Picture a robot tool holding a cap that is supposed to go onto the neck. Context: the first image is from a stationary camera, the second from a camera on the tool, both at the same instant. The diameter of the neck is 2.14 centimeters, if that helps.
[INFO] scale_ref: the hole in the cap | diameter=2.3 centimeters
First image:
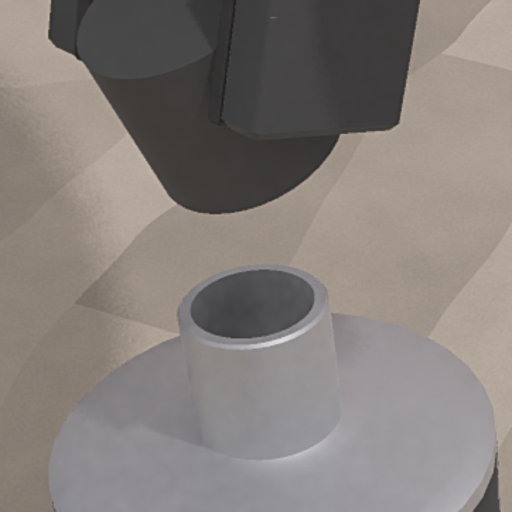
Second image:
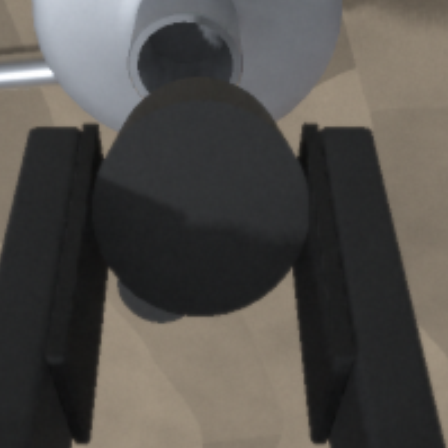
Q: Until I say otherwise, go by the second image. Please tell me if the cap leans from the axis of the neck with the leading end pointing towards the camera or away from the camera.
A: Away
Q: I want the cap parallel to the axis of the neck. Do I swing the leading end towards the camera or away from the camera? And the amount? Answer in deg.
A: Towards, 21°
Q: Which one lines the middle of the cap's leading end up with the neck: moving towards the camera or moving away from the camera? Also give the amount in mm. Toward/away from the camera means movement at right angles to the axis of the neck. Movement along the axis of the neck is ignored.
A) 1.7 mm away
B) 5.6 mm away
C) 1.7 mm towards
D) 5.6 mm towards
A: D
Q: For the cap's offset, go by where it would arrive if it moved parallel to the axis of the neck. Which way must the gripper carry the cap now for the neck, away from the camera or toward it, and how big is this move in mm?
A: Toward the camera, 5.6 mm.
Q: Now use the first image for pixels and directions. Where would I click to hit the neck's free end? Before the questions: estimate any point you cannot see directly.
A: (252, 302)
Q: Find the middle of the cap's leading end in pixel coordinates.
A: (252, 142)
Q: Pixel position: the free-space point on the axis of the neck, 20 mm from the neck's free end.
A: (233, 177)
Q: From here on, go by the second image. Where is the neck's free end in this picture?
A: (185, 66)
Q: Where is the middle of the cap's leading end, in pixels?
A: (199, 161)
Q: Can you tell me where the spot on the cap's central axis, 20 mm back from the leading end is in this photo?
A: (200, 199)
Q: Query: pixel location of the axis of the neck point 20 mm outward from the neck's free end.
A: (182, 123)
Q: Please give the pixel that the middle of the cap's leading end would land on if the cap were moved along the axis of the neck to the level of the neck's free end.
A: (199, 93)
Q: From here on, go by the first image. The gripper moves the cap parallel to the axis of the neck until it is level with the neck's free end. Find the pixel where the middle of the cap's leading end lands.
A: (271, 279)
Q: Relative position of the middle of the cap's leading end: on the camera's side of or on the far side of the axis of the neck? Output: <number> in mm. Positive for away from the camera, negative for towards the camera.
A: 5.4
